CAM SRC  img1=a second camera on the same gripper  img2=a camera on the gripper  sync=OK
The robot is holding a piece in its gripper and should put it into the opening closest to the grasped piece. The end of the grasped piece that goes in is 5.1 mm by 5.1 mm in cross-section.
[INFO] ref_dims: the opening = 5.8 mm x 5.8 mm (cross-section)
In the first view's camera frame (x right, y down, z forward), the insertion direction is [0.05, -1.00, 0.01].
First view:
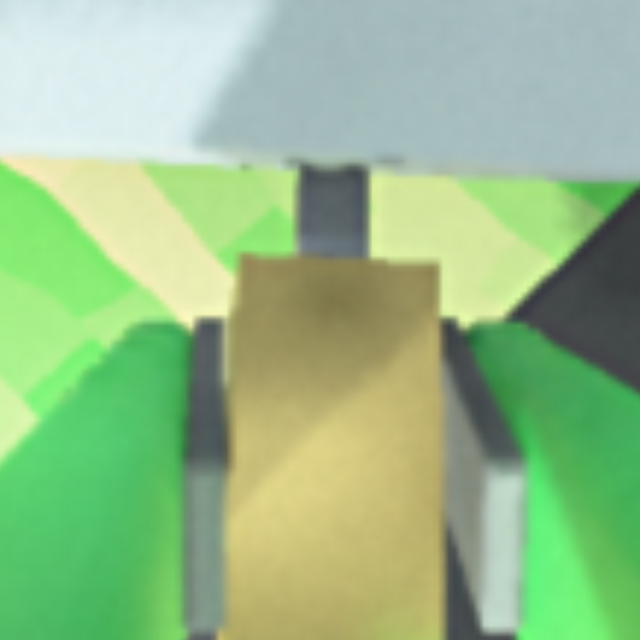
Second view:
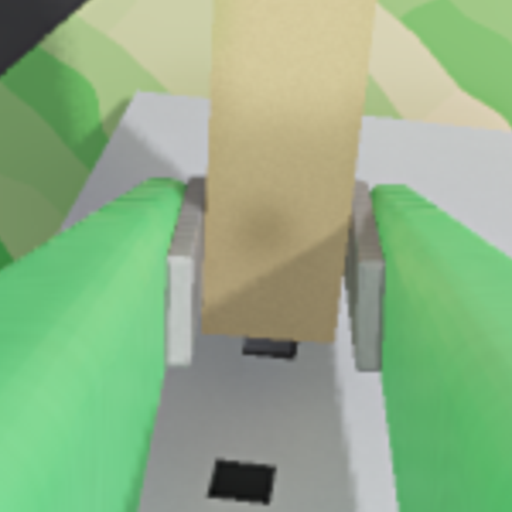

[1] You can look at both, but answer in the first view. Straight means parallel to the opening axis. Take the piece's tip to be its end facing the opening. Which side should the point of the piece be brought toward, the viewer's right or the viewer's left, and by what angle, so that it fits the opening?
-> The viewer's right, 2°
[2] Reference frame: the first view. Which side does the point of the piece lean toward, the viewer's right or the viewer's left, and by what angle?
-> The viewer's left, 2°
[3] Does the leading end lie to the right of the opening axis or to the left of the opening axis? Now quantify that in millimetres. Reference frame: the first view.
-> 0.3 mm right
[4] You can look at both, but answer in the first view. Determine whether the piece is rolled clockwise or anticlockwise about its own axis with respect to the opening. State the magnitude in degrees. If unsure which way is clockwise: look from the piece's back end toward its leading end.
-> Hard to tell from this view: probably between 6 degrees clockwise and 26 degrees anticlockwise. I'd look again from closer, or from another side.
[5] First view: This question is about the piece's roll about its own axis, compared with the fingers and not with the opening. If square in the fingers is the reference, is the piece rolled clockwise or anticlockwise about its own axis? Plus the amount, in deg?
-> Can't tell exactly from this view: somewhere between 20 degrees clockwise and 12 degrees anticlockwise. A closer look or another angle would help.
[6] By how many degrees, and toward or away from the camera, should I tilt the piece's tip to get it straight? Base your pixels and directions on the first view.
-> 19 degrees, toward the camera.
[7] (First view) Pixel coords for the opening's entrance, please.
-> (327, 164)
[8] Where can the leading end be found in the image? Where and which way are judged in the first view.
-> (331, 177)
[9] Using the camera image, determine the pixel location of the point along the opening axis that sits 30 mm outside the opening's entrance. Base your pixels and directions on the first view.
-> (306, 579)
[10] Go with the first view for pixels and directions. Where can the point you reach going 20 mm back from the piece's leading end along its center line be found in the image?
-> (326, 455)
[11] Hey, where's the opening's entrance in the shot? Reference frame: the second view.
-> (271, 342)
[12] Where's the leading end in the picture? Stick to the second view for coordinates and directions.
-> (268, 334)
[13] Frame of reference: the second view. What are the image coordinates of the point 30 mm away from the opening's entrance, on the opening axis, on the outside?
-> (293, 84)
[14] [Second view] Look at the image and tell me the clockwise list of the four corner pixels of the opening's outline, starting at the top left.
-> (248, 326), (300, 332), (295, 360), (241, 354)
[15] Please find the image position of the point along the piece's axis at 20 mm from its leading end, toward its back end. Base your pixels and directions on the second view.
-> (279, 202)
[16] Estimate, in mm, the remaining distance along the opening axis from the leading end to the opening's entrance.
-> 0.9 mm
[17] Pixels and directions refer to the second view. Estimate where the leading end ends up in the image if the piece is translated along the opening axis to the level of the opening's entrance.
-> (268, 342)
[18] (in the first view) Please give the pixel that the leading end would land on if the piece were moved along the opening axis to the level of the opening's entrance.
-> (331, 164)
